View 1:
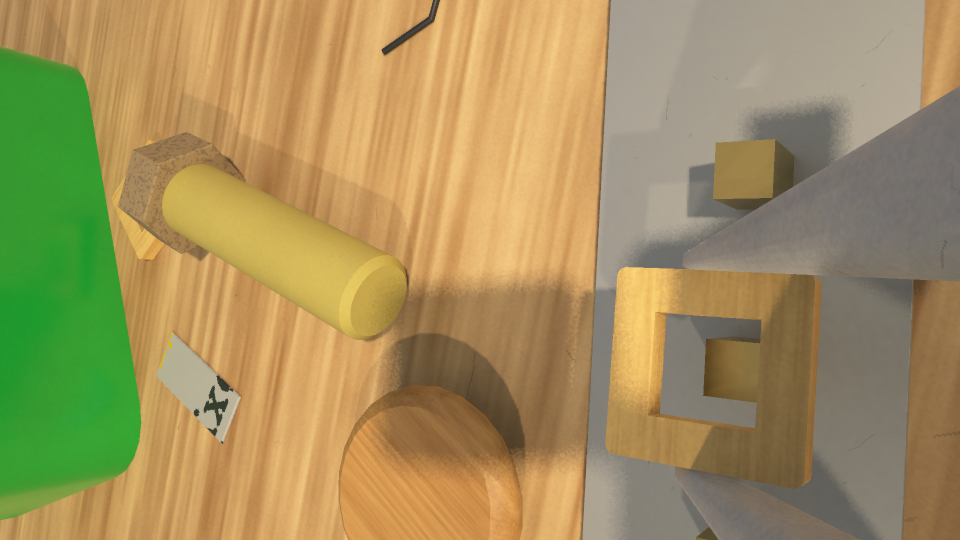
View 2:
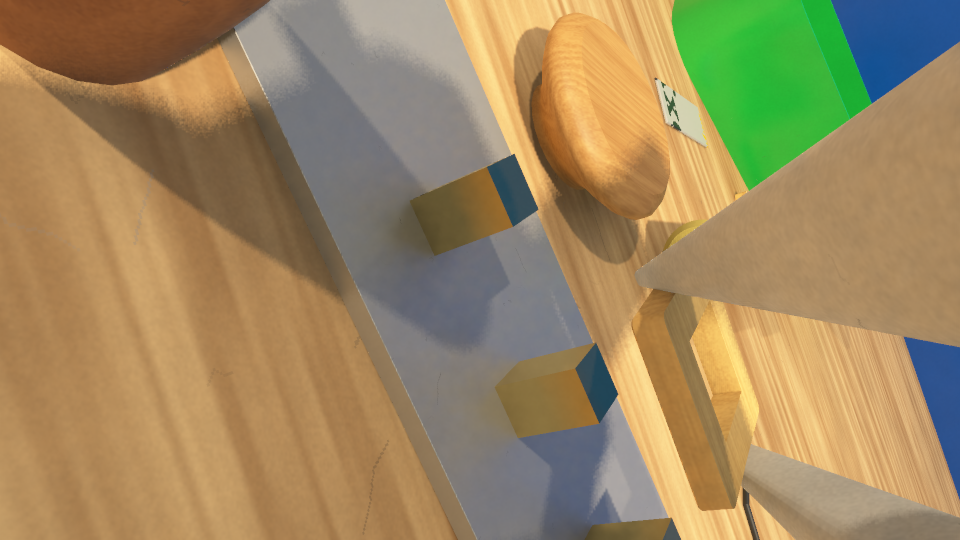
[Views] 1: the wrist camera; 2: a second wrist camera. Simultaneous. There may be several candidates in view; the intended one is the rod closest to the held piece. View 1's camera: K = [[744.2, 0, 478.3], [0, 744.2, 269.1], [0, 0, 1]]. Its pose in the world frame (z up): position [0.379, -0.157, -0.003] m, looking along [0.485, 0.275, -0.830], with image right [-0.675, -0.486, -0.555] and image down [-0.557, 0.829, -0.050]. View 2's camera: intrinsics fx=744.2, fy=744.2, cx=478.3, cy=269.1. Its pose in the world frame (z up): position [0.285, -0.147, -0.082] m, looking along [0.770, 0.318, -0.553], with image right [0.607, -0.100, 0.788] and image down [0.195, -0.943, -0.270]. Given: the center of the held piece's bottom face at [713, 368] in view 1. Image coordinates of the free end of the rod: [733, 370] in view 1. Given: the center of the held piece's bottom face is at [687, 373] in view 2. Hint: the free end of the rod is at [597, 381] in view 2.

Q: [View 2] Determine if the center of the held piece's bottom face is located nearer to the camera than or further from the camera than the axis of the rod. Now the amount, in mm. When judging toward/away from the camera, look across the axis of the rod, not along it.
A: 0 mm

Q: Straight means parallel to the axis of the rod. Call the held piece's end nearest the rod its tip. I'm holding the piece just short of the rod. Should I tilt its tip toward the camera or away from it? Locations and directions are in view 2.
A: Away from the camera.

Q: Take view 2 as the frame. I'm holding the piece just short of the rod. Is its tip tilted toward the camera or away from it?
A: Toward the camera.

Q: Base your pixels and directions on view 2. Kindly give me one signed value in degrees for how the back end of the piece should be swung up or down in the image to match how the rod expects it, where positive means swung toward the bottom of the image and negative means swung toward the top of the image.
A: -2°

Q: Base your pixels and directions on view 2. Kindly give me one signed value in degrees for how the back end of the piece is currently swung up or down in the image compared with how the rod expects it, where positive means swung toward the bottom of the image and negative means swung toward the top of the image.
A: +2°

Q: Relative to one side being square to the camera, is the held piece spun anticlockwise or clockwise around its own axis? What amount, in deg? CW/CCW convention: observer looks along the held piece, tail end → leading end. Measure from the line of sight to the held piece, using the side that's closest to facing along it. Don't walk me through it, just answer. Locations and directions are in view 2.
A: Anticlockwise, 23°

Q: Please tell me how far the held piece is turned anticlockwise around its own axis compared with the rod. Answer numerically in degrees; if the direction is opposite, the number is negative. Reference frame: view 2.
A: 0
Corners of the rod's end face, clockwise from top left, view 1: [706, 338], [765, 343], [762, 403], [703, 395]
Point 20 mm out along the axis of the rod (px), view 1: [700, 378]
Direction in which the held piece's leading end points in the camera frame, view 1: [0.58, 0.10, 0.81]
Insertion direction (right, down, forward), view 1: [0.55, 0.05, 0.83]
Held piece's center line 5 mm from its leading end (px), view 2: [717, 367]
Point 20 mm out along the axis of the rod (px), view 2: [705, 358]
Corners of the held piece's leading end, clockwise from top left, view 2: [676, 253], [732, 412], [700, 515], [628, 322]
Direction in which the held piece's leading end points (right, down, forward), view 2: [-0.82, 0.24, 0.52]
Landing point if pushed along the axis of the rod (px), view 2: [598, 391]
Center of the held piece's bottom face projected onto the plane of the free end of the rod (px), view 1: [739, 363]

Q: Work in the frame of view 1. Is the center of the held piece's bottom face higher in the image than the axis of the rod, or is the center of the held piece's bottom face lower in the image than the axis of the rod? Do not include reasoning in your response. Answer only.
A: Higher

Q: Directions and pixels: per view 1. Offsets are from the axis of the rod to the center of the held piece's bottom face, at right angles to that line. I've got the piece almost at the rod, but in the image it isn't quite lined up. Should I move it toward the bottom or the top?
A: bottom

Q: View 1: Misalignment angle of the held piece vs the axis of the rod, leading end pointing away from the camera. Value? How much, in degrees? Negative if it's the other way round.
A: -1
